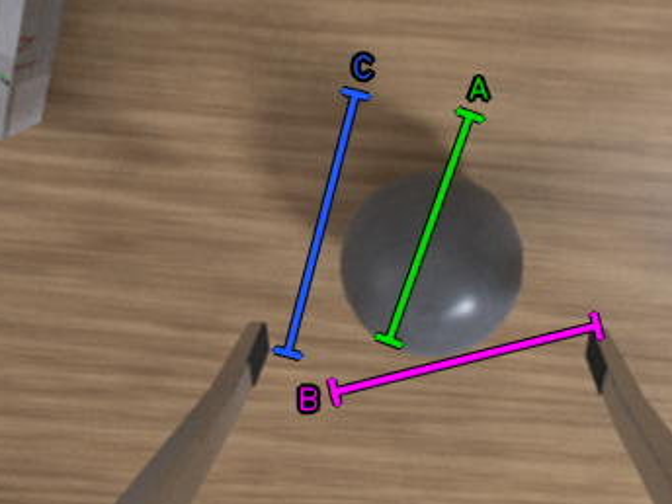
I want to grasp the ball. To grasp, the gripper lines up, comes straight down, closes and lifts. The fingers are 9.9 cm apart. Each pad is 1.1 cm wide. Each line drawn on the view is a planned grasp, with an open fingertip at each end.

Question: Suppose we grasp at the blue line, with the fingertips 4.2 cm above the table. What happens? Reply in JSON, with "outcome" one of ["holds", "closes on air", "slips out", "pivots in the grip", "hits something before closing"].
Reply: {"outcome": "closes on air"}
